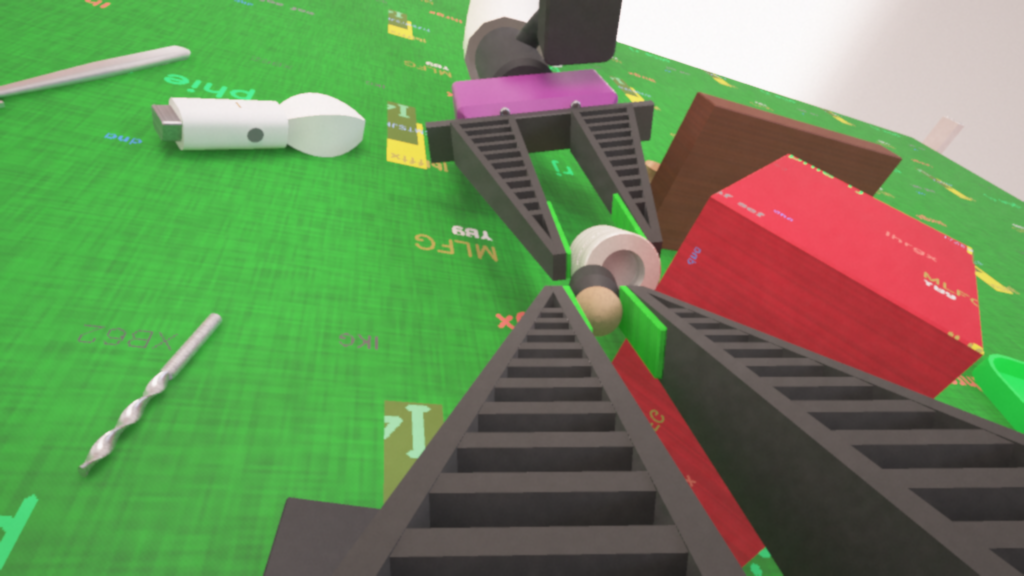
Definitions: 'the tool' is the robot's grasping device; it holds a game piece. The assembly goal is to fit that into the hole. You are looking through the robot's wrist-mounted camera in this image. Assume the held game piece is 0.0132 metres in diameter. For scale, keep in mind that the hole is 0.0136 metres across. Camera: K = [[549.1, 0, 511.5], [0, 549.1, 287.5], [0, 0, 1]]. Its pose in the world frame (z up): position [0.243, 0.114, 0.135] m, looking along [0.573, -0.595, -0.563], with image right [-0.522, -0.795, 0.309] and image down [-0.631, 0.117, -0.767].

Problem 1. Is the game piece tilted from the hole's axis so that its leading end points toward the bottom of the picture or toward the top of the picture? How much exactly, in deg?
2.6° up
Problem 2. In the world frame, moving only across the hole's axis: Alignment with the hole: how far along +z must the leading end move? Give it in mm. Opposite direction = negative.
5
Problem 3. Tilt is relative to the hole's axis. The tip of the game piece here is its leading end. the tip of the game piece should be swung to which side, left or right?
left
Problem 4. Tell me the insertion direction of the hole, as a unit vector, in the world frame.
[0.74, -0.51, -0.43]
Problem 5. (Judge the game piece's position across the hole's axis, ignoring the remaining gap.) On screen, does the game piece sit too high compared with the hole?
No
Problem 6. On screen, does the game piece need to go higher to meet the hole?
Yes
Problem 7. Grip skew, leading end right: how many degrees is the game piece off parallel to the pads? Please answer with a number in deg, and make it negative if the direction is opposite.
7.5
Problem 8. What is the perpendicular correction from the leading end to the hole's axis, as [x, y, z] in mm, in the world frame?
[-4.0, -10.0, 5.0]
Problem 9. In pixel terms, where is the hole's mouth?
(622,272)
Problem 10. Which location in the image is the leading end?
(592,287)
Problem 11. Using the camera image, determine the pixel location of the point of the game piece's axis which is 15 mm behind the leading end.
(595,301)
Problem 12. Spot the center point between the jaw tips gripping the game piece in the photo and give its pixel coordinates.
(593,305)
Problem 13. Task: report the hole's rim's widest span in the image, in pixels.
46
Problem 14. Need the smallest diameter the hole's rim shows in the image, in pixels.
43
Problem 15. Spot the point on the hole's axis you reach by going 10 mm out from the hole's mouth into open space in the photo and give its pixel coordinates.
(634,278)
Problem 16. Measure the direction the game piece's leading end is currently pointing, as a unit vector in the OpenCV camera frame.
[0.10, -0.24, 0.97]
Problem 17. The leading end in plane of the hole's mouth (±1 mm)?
no
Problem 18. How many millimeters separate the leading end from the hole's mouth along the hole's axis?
10 mm
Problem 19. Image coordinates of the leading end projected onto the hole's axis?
(633,278)
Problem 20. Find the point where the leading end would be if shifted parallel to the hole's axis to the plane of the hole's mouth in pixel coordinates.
(583,280)
